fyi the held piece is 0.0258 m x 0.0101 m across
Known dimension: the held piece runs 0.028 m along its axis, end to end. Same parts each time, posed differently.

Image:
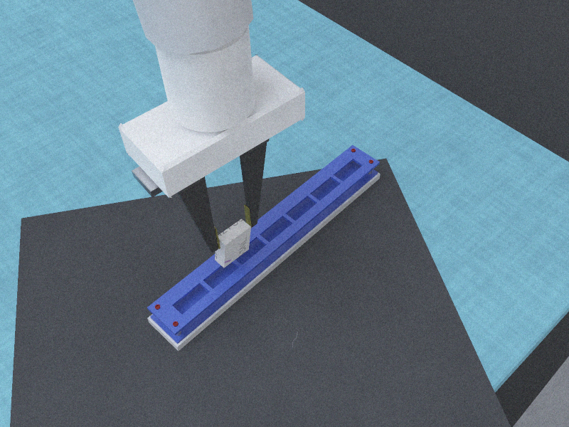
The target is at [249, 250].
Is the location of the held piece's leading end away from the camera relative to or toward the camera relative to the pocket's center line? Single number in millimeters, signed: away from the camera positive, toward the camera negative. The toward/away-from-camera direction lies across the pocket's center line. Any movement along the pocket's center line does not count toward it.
-11.4
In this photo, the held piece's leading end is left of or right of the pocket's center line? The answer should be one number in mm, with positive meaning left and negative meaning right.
+13.8
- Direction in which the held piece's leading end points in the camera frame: [-0.11, 0.65, 0.75]

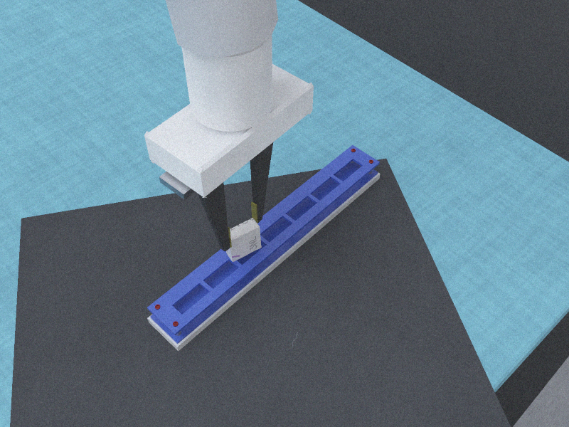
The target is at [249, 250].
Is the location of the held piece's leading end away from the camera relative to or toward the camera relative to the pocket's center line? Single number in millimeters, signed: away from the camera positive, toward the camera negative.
-0.1
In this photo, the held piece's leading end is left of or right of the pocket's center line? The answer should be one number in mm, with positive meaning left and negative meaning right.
+4.3
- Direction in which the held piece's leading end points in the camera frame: [0.02, 0.62, 0.79]

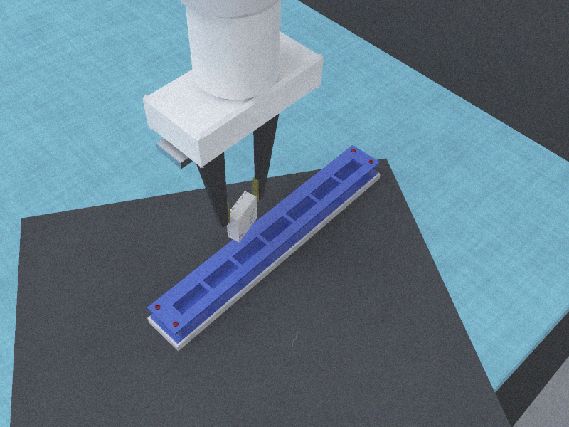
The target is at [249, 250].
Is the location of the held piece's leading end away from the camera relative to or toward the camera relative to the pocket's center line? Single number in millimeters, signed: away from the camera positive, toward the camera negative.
+4.4
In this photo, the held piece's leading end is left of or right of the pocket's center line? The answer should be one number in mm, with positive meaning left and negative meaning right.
+4.0
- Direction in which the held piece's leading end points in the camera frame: [-0.03, 0.59, 0.81]

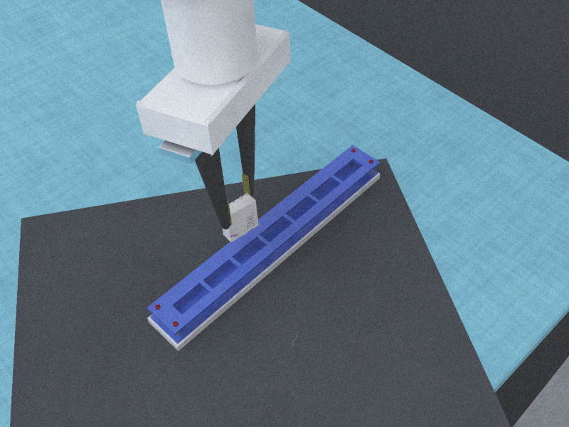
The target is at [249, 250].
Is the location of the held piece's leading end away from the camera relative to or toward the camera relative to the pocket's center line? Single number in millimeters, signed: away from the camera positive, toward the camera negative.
+2.1
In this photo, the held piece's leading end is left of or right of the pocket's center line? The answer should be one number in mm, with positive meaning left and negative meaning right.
+5.2
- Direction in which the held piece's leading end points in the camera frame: [0.05, 0.68, 0.73]

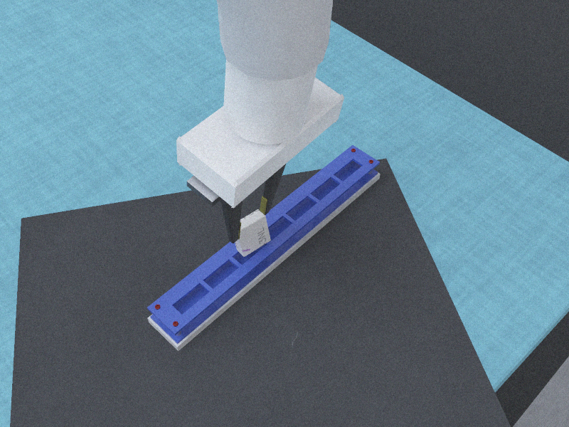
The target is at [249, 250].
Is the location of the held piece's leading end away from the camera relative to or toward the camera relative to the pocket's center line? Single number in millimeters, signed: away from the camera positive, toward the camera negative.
+3.5
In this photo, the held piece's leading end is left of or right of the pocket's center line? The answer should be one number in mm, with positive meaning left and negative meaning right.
-3.8
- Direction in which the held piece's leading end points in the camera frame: [0.13, 0.71, 0.69]

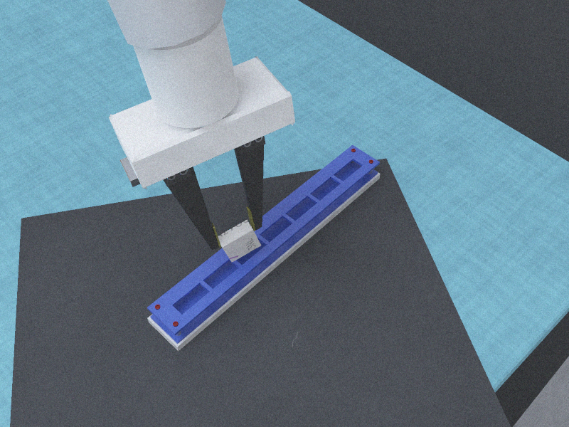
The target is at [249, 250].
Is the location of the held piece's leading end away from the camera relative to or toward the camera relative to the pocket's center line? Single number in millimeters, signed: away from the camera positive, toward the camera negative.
-5.5
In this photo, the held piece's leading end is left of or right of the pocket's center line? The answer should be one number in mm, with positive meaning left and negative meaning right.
+4.2
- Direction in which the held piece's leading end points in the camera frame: [0.18, 0.46, 0.87]

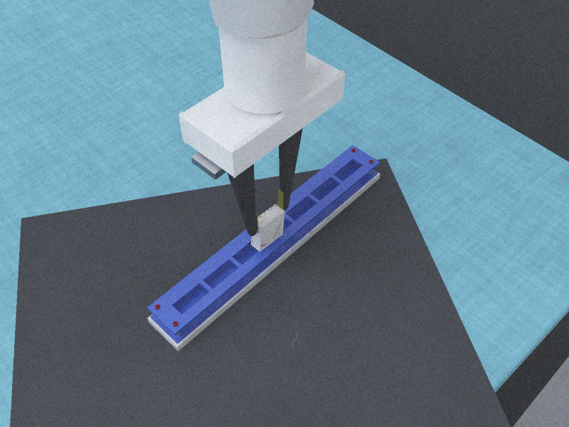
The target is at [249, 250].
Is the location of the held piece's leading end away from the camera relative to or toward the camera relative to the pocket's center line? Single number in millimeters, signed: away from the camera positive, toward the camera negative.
+8.3
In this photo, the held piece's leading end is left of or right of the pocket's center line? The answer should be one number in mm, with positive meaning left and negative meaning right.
-14.2
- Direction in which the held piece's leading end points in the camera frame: [-0.06, 0.68, 0.73]

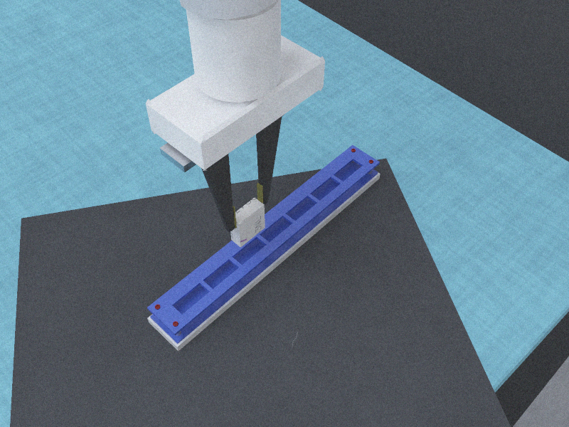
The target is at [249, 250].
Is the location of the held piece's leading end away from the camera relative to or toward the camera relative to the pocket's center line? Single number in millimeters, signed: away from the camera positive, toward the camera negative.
0.0
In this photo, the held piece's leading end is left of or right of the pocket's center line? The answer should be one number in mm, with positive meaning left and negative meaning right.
0.0
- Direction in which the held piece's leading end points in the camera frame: [0.00, 0.63, 0.77]
